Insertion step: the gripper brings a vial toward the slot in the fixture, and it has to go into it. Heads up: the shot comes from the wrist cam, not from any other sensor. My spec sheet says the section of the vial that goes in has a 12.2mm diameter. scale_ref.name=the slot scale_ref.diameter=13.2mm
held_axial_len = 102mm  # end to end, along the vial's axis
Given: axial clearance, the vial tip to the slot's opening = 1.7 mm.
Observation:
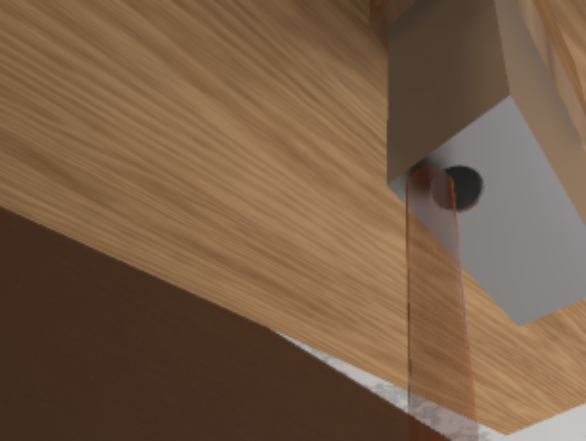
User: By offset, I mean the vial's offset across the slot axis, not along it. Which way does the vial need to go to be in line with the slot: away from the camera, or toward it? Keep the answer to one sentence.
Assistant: It needs to go away from the camera.
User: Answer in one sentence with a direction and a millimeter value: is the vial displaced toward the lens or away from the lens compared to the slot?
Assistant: It is displaced 3.4 mm toward the lens.
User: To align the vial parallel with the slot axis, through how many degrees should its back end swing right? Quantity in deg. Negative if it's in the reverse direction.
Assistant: -1
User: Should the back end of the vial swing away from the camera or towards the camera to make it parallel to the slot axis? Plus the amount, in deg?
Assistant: Away, 6°
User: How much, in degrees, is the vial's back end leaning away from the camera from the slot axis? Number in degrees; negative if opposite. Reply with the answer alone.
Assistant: -6
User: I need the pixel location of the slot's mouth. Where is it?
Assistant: [456, 190]
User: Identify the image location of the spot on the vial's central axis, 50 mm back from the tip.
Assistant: [437, 333]
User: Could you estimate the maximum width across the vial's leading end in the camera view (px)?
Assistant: 44 px
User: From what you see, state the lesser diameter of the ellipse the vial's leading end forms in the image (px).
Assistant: 40 px
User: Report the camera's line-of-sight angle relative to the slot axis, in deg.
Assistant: 38°
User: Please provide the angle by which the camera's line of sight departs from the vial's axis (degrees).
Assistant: 32°
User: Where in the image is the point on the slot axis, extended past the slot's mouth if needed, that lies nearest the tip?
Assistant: [456, 195]
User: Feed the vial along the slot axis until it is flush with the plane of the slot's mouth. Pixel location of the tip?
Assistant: [429, 182]
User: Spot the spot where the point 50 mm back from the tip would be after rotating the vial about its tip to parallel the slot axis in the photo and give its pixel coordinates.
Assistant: [436, 348]
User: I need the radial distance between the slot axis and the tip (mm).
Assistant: 7.6 mm
